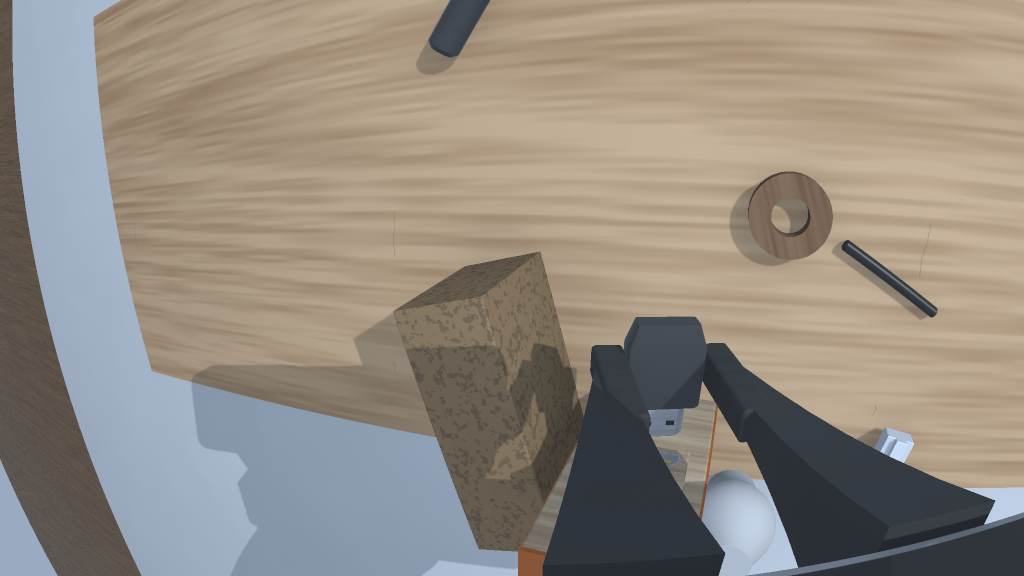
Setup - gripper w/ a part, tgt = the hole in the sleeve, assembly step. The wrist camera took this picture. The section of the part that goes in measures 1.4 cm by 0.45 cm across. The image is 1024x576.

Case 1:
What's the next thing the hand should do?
Roll the part 22° clockwise, as seen from its back end. Then guide it straight in.
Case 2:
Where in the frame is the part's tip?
(654, 432)
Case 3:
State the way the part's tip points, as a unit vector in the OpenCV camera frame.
[0.00, 0.94, 0.33]
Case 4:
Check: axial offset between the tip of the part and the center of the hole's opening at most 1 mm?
No
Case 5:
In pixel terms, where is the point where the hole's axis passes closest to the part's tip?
(654, 432)
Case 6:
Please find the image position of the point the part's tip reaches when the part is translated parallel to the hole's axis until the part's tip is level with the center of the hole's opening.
(651, 456)
